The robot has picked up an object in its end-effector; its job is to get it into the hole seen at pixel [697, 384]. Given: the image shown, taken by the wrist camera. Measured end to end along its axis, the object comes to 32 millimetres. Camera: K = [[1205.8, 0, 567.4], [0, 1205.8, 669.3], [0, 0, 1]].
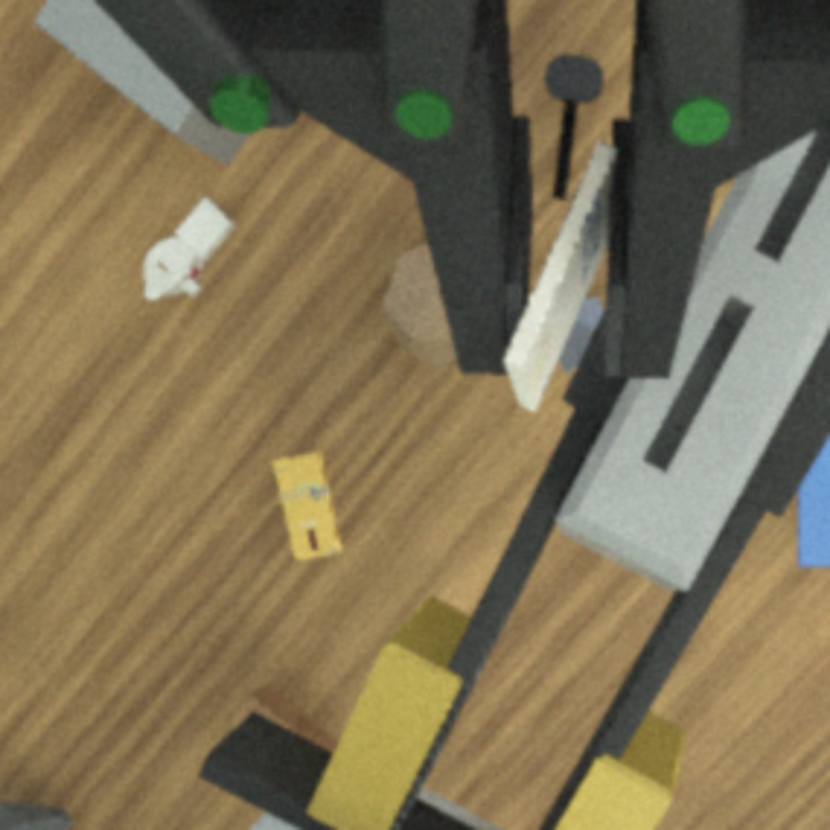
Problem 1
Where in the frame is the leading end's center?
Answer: x=565, y=322
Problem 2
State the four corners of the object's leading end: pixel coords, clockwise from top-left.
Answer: x=595, y=231, x=610, y=238, x=535, y=412, x=520, y=405
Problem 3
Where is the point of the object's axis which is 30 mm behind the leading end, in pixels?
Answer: x=560, y=259
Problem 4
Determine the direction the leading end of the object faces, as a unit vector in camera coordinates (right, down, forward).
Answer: [0.01, -0.07, 1.00]
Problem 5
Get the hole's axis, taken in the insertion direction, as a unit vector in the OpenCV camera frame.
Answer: [0.01, -0.07, 1.00]
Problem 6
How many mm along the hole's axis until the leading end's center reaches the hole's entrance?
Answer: Can't tell exactly from nearly end-on: roughly 7 to 26 mm. A side view would settle it.
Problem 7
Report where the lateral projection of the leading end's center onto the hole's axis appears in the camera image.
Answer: x=706, y=368
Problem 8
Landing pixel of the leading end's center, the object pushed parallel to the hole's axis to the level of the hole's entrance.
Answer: x=566, y=341
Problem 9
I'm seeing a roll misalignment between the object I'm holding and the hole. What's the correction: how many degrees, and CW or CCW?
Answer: 4° CW
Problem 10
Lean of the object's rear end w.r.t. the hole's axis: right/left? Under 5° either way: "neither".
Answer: neither
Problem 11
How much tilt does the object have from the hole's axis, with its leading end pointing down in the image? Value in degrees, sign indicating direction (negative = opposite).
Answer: 0
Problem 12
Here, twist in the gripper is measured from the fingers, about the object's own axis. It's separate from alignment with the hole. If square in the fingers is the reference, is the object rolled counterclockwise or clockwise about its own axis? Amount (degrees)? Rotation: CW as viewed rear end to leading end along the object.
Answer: Clockwise, 22°
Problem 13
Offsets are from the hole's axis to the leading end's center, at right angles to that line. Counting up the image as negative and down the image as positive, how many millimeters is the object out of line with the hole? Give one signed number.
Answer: -5.9 mm
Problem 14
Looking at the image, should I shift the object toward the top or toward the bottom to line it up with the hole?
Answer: Shift it toward the bottom of the image.
